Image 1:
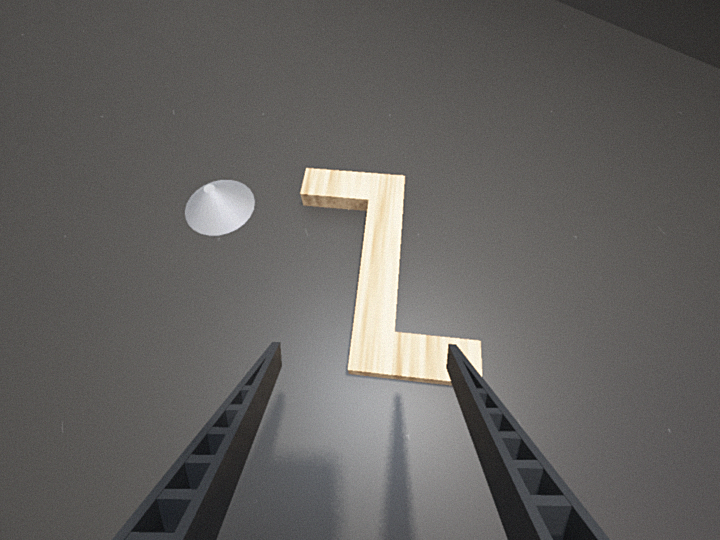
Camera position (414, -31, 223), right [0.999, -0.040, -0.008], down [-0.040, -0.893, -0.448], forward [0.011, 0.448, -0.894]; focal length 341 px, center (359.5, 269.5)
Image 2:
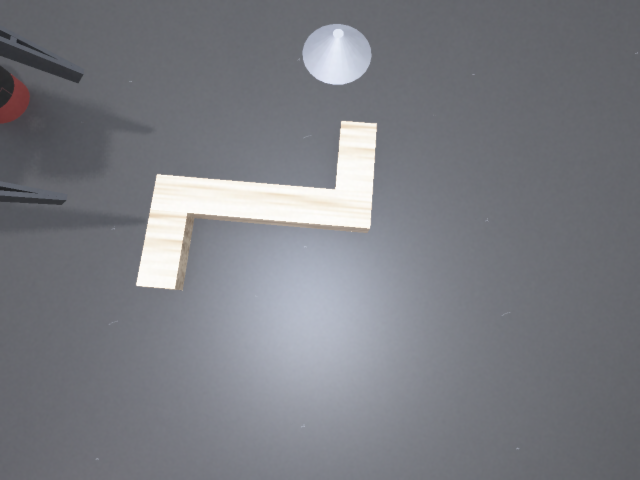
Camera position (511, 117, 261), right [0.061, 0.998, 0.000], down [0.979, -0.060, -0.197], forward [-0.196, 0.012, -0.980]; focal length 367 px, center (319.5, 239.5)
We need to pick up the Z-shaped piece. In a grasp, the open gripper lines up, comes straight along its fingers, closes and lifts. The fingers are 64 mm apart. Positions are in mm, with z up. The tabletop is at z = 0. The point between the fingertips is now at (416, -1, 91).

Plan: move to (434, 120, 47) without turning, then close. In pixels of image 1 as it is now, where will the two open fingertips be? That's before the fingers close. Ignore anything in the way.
(334, 183) and (431, 184)

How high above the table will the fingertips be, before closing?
47 mm

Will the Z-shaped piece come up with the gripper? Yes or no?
No

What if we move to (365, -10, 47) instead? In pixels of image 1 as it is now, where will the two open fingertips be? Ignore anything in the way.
(194, 397) and (325, 398)

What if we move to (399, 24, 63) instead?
(263, 317) and (393, 319)
